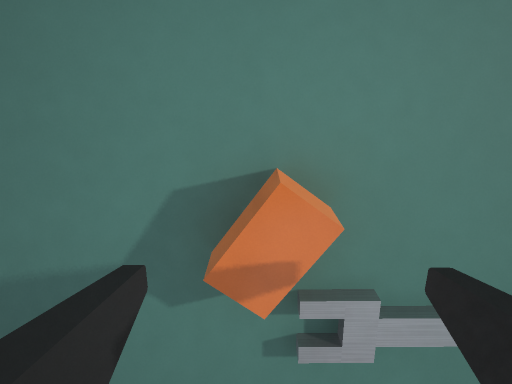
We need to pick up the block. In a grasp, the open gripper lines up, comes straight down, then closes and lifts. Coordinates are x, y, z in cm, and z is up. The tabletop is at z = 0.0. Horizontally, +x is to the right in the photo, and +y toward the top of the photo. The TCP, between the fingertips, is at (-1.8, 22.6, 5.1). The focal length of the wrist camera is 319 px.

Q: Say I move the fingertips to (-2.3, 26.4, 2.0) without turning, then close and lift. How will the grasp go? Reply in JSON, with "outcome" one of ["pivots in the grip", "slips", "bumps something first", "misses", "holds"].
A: {"outcome": "misses"}

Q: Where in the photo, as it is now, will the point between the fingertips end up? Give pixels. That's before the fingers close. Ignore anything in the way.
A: (271, 152)

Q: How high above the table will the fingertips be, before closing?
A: 2.0 cm

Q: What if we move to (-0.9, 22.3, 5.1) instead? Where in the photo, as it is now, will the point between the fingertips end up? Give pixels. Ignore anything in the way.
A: (313, 284)

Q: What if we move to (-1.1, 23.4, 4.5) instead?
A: (305, 249)

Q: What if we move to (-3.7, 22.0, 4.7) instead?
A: (232, 285)

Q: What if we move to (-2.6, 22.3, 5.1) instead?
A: (263, 284)

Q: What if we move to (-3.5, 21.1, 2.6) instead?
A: (241, 275)

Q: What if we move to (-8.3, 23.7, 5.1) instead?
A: (96, 249)
